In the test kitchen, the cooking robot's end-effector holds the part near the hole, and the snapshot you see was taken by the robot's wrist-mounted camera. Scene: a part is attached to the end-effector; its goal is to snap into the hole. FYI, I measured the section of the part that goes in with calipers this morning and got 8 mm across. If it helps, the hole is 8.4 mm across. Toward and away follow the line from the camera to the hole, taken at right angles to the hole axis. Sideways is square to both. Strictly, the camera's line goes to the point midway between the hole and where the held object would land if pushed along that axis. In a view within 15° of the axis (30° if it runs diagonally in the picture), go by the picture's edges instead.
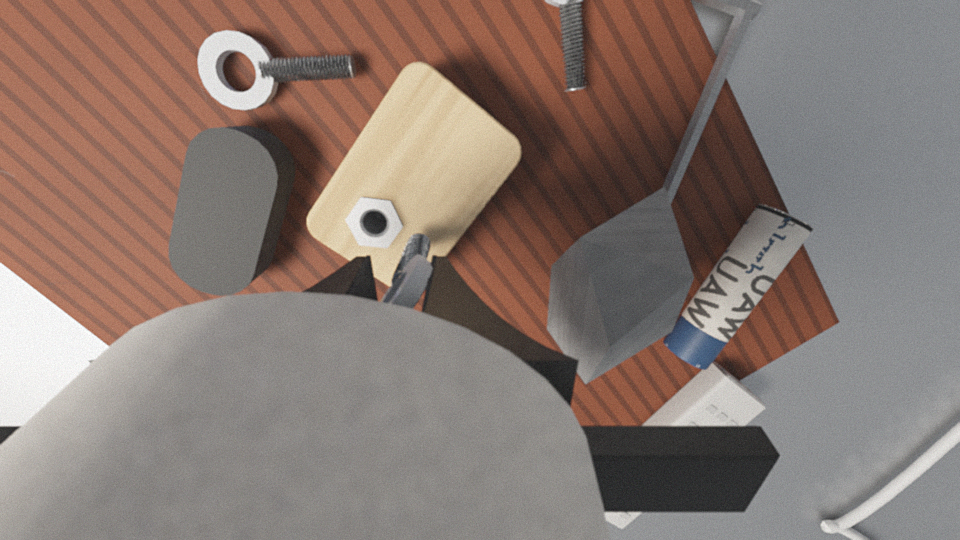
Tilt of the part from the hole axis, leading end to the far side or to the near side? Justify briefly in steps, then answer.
Leading end at (419, 243)
30 mm back along its center line: (405, 282)
If it were straight, that would be at (410, 275)
The difference has a component of 8.9 px to the far side
At about 3.36 px/mm, that's 8.9 / 3.36 = 2.6 mm
Its rear end leans asin(2.6 / 30) = 5° that way, so its leading end points to the near side
Answer: near side
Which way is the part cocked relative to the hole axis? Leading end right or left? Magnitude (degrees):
1° right
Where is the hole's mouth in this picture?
(374, 223)
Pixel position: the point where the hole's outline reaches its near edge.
(379, 212)
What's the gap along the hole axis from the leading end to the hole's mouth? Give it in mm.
3.7 mm
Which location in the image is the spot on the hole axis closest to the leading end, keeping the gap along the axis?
(372, 226)
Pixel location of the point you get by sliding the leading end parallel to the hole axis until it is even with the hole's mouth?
(420, 240)
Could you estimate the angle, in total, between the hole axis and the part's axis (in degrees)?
5
